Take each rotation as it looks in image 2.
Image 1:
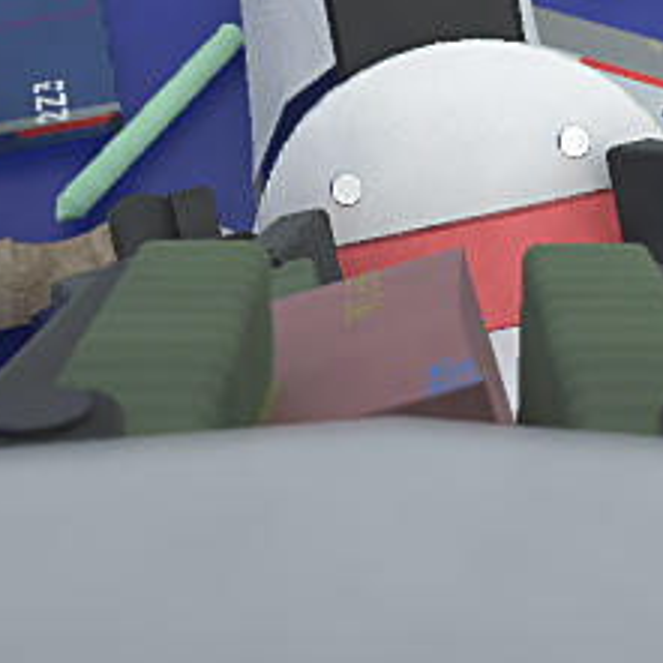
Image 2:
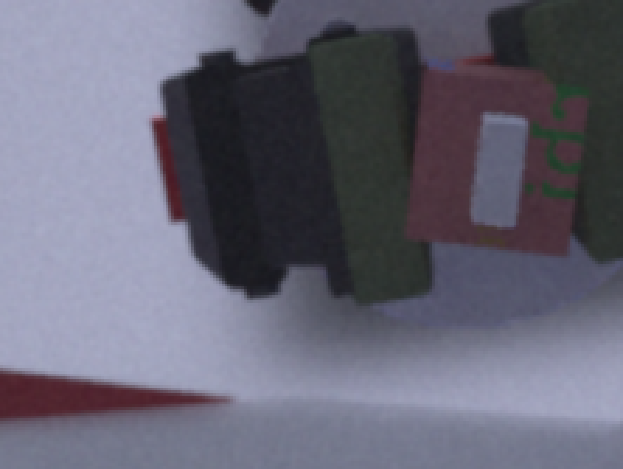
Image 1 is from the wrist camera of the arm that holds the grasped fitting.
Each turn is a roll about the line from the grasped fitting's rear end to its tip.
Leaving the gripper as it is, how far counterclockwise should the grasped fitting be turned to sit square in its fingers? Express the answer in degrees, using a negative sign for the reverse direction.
17.2
